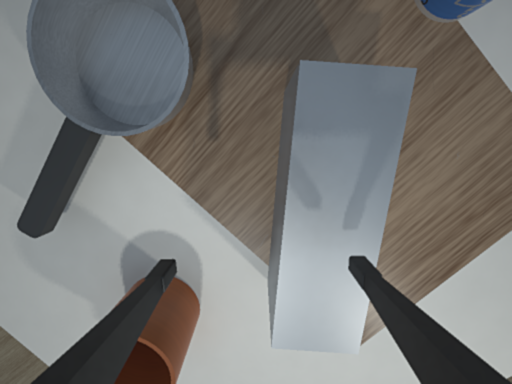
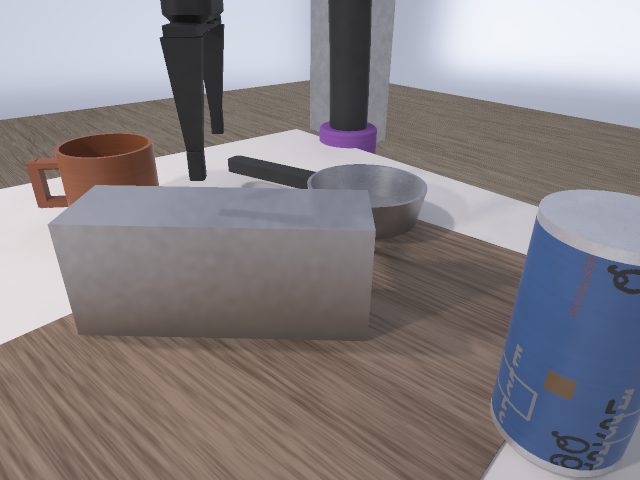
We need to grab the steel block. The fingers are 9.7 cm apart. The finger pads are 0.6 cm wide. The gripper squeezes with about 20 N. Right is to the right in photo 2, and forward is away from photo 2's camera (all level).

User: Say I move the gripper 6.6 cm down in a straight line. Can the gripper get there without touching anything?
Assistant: No.
